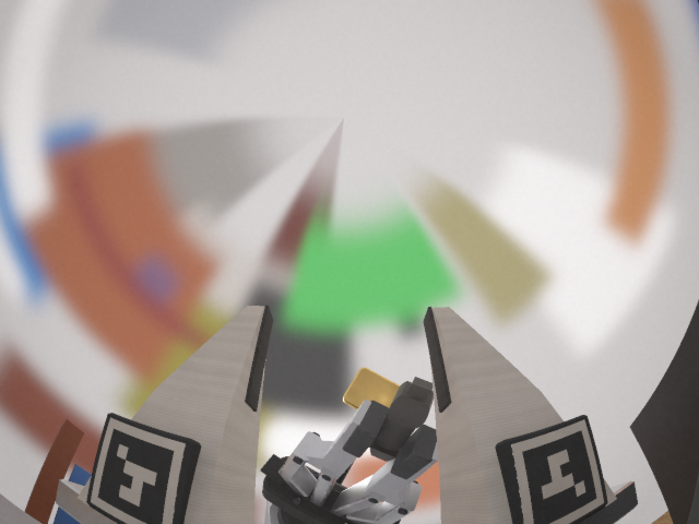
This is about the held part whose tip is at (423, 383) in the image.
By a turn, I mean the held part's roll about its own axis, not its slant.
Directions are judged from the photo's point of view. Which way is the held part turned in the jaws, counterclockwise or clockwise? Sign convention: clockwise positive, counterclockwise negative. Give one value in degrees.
0
